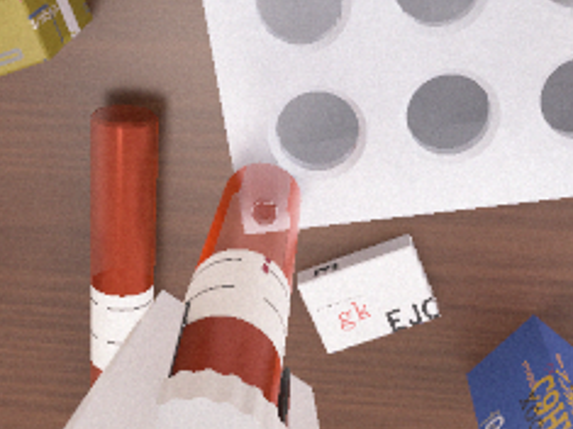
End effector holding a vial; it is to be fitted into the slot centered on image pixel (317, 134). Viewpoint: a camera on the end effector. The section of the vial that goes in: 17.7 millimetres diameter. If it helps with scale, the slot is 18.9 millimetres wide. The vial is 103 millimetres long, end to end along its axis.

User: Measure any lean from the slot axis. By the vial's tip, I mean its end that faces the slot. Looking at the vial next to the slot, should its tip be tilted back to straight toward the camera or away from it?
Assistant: Its tip should be tilted back toward the camera.
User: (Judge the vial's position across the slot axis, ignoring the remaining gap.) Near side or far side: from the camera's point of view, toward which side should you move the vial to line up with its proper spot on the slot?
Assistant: Near side
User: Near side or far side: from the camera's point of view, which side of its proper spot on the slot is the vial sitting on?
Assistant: Far side
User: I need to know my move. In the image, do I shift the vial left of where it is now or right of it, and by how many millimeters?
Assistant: Right of it, 11 mm
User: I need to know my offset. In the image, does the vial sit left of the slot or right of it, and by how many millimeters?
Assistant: Left of it, 11 mm
